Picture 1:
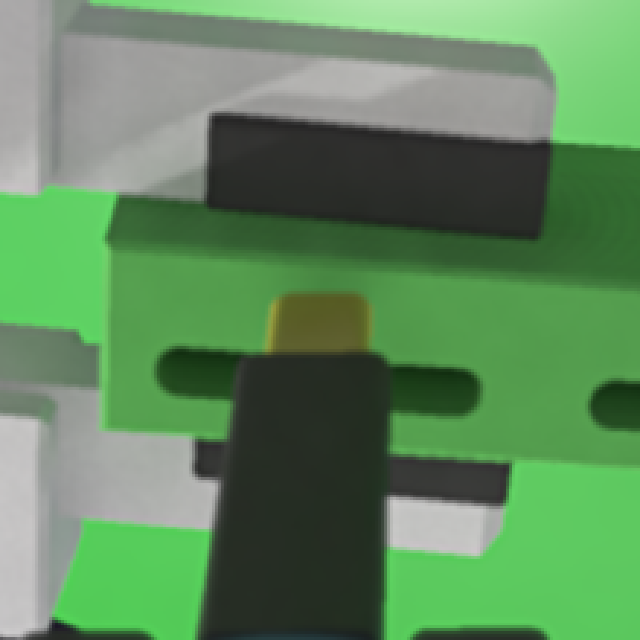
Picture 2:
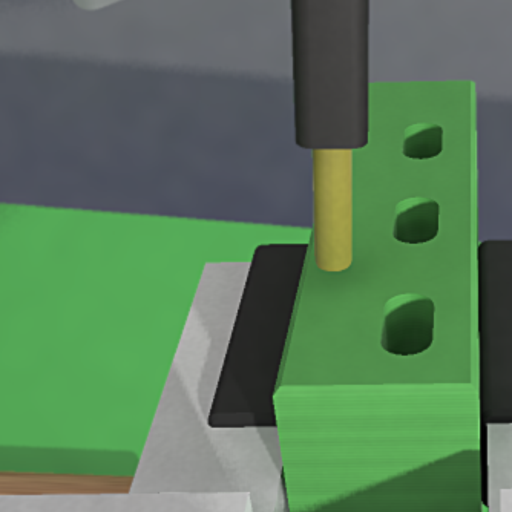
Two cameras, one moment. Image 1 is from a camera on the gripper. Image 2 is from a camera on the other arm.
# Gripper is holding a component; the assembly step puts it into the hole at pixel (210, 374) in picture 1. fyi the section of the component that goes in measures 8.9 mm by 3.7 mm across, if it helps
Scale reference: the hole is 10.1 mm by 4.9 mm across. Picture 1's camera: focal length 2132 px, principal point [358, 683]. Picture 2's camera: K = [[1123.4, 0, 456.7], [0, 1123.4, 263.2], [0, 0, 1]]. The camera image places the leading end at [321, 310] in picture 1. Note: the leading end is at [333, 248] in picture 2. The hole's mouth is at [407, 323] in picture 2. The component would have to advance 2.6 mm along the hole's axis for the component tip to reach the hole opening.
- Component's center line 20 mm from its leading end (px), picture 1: [311, 420]
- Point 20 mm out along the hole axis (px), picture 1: [194, 470]
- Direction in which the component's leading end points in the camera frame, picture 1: [0.03, -0.58, 0.82]
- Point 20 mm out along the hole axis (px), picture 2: [395, 132]
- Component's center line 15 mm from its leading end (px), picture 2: [331, 113]
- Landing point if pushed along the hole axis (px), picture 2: [335, 270]
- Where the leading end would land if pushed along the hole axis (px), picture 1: [322, 299]
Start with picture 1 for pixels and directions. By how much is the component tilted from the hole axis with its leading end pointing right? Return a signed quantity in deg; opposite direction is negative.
1
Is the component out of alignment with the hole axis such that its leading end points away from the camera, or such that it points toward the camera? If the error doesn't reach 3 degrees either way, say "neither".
Toward
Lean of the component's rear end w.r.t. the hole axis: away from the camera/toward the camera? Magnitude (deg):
Away, 4 degrees
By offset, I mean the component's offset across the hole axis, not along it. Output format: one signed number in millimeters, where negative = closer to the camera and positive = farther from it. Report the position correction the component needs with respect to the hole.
8
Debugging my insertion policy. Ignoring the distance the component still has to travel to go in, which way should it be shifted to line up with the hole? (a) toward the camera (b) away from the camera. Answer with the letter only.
b
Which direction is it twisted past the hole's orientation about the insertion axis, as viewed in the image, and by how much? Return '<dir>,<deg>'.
counterclockwise,6
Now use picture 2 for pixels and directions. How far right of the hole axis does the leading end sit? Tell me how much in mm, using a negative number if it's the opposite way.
-7
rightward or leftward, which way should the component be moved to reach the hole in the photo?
rightward
